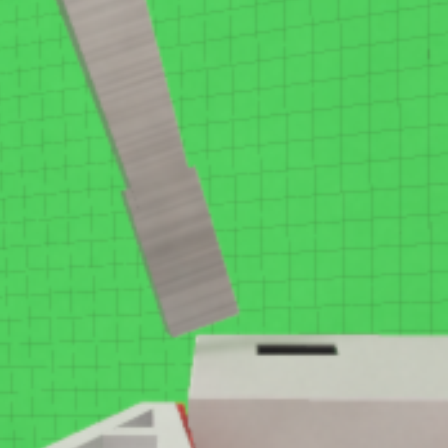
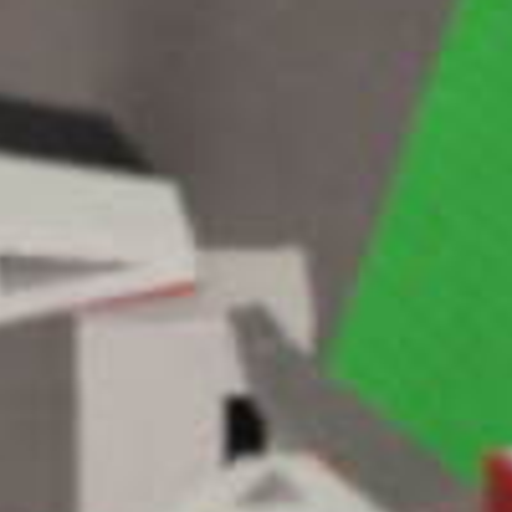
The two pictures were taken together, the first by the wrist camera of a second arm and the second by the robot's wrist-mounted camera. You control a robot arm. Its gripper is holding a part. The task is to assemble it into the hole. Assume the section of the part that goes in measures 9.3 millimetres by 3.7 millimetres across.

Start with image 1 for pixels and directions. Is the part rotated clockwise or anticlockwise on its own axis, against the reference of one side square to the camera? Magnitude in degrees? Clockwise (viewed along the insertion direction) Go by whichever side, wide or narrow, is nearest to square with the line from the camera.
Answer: Anticlockwise, 11.1°
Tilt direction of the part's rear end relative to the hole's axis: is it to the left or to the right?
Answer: Left
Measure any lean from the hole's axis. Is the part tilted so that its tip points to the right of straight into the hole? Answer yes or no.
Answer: yes
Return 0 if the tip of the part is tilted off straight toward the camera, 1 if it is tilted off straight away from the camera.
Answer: 0
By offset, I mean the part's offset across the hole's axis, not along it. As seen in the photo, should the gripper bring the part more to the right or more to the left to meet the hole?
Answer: It should bring it more to the right.
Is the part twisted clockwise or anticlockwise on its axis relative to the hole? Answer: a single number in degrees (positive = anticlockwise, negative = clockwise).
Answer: 17.1
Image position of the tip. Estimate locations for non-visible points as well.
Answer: (202, 324)
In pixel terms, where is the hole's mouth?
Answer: (296, 349)
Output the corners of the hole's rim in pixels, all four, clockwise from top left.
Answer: (258, 344), (333, 344), (336, 354), (258, 354)
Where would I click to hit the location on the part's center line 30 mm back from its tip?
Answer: (129, 92)
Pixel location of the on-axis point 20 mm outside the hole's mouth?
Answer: (302, 191)
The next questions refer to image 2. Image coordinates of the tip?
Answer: (254, 348)
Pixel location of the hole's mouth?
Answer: (245, 436)
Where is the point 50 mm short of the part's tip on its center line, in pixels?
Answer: (342, 468)
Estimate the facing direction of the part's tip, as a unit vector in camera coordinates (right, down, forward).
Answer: [0.02, -0.24, 0.97]
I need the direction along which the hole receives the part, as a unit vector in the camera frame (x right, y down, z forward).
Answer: [0.09, -0.52, 0.85]
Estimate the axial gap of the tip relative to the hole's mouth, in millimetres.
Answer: 3.1 mm
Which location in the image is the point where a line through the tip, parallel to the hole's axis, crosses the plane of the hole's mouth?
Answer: (253, 334)
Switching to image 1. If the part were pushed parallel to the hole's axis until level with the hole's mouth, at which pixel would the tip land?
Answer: (202, 347)
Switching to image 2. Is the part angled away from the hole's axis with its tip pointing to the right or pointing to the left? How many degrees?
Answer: Left, 6.3°
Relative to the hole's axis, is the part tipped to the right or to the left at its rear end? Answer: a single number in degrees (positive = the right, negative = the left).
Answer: 6.3
